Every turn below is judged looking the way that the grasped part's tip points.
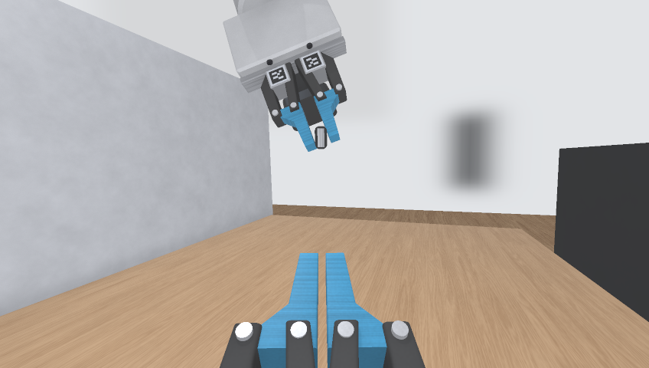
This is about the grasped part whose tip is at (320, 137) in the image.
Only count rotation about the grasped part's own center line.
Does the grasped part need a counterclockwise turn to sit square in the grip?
No
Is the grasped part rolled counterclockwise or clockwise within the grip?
Counterclockwise
